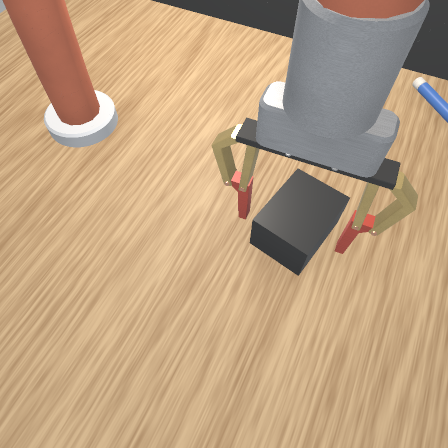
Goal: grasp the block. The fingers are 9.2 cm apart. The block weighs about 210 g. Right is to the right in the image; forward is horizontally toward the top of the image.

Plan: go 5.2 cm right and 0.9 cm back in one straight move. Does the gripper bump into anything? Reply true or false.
true
